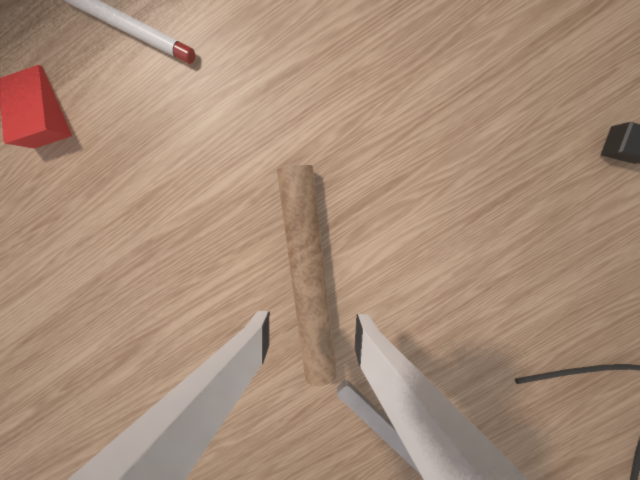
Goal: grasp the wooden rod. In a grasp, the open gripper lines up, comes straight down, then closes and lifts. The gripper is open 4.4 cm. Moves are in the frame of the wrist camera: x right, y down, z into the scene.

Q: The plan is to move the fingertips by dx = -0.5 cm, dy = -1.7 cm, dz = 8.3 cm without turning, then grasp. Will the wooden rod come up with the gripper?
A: Yes.

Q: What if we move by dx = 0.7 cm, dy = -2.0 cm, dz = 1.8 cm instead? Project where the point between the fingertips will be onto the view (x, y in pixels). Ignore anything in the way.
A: (324, 285)

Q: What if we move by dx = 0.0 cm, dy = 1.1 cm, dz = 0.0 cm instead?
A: (312, 351)

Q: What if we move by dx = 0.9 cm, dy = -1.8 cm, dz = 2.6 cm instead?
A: (327, 285)

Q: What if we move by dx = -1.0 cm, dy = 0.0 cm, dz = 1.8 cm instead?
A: (296, 319)

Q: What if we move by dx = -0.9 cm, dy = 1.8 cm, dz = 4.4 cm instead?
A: (301, 334)

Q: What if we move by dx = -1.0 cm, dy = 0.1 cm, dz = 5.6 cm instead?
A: (300, 306)

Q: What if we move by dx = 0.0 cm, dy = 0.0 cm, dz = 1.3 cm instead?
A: (313, 322)
